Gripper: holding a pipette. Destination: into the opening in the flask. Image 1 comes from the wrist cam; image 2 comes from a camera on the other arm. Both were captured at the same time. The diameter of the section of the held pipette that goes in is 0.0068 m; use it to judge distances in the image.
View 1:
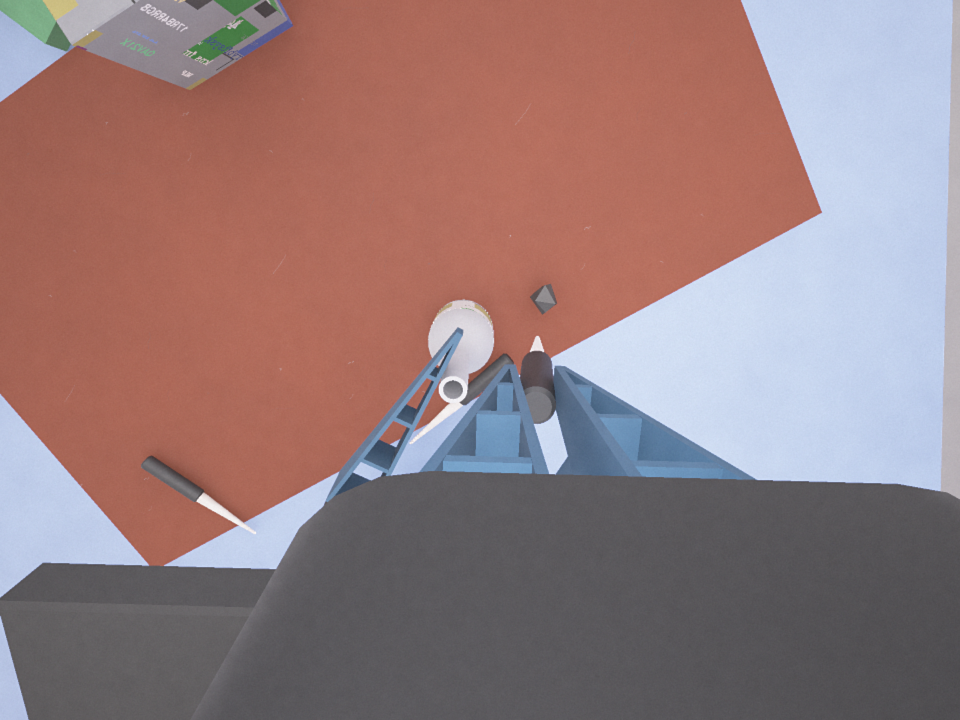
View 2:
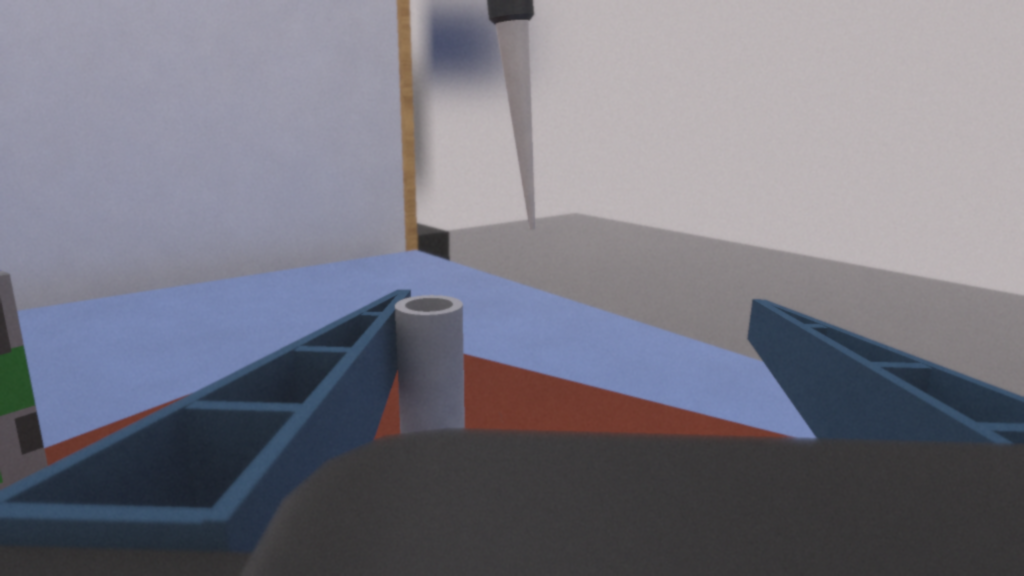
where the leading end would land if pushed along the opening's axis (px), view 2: (532, 257)
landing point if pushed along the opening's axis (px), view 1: (535, 333)
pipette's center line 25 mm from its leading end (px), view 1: (537, 351)
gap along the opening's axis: 7 mm
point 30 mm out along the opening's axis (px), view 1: (448, 418)
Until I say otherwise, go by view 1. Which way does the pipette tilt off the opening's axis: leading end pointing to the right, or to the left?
right
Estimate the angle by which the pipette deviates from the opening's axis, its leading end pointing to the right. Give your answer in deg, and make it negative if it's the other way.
6
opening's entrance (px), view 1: (453, 389)
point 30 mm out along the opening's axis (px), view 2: (424, 125)
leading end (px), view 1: (537, 337)
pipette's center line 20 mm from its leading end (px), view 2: (523, 136)
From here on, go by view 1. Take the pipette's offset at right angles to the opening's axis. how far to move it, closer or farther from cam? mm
farther, 21 mm
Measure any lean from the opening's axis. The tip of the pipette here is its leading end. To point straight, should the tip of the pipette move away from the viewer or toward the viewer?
toward
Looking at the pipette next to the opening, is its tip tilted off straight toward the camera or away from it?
Its tip is tilted off away from the camera.
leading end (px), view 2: (532, 229)
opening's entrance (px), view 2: (429, 304)
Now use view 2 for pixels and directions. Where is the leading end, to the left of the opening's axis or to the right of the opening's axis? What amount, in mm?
20 mm right
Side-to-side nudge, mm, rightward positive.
-20 mm
